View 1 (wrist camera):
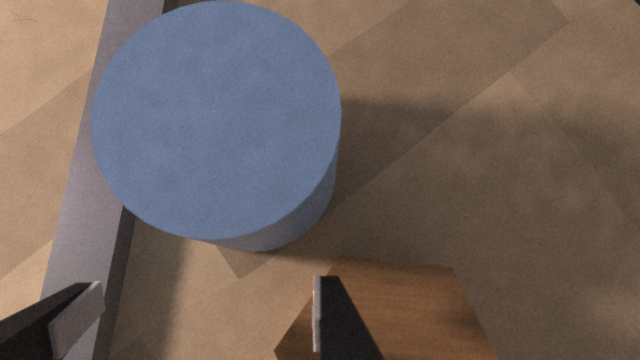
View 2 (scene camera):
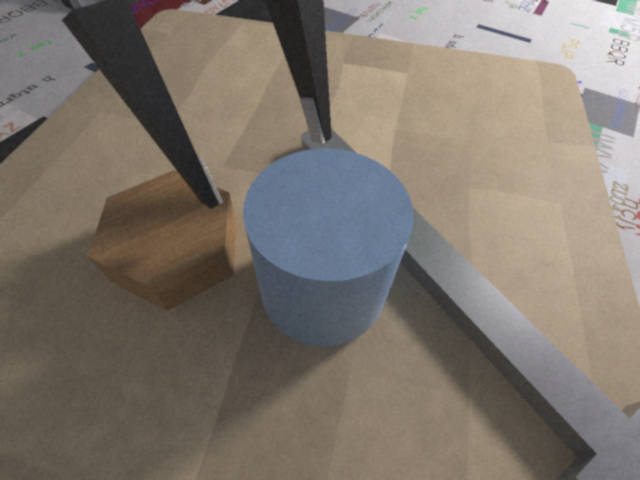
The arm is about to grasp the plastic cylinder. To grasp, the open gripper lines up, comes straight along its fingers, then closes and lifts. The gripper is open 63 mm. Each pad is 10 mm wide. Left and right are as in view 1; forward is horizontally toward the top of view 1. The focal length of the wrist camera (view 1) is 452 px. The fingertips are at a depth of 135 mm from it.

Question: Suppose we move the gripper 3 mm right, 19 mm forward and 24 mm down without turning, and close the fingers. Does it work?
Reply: No.
